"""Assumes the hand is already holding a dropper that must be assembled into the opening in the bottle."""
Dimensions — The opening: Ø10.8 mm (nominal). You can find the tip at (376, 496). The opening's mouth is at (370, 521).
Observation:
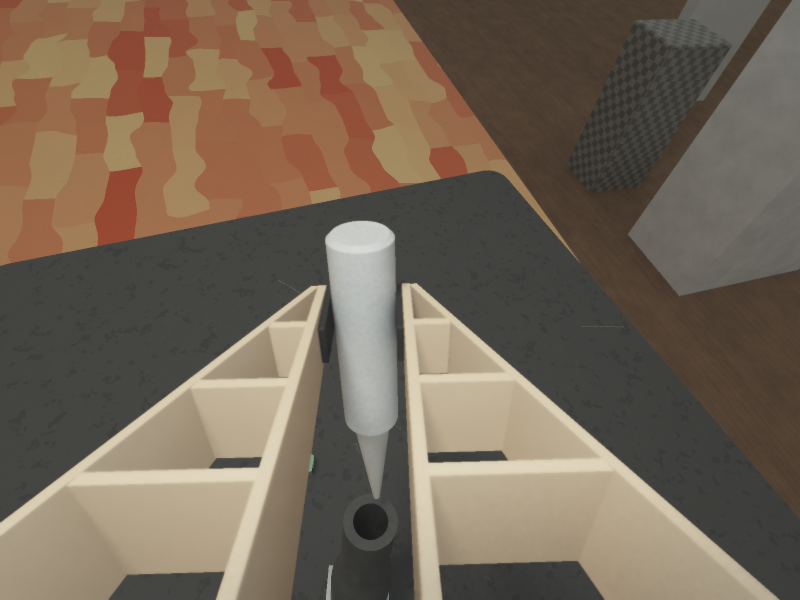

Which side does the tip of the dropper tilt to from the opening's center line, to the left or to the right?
right

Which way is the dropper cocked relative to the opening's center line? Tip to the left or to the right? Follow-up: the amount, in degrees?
right, 8.0°

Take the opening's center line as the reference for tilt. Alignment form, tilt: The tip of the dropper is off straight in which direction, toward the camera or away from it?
The tip is off straight by 9.0° toward the camera.

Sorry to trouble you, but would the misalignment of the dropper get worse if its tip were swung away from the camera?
No

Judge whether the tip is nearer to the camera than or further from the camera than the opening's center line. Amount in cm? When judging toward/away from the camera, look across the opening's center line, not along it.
further, 0.43 cm

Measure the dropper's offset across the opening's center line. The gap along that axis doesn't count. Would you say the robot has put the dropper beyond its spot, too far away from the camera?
Yes

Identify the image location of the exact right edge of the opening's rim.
(388, 524)

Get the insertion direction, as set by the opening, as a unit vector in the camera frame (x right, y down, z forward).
[-0.11, 0.73, 0.68]

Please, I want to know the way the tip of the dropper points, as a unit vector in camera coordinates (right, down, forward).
[0.01, 0.84, 0.55]

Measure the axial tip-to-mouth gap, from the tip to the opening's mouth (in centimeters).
0.81 cm
